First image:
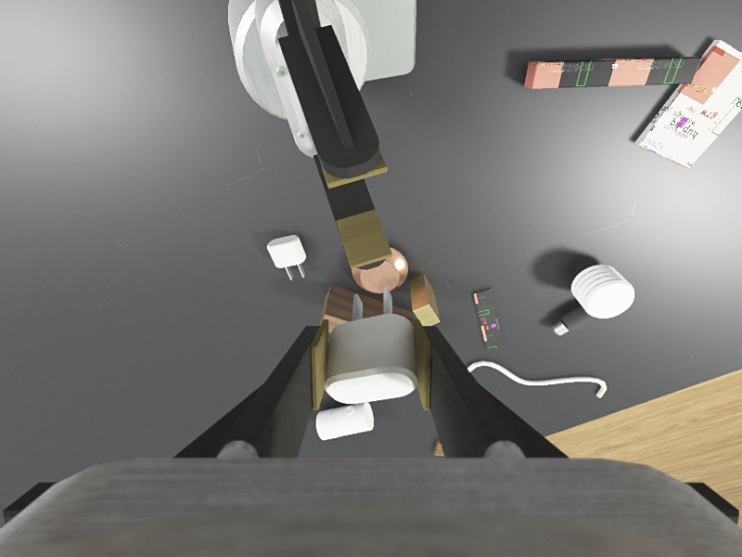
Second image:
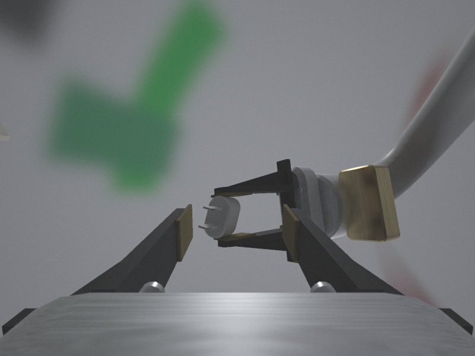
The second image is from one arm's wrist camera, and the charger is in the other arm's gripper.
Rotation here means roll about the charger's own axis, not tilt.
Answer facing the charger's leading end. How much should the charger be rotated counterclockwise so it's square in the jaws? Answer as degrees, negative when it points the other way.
20
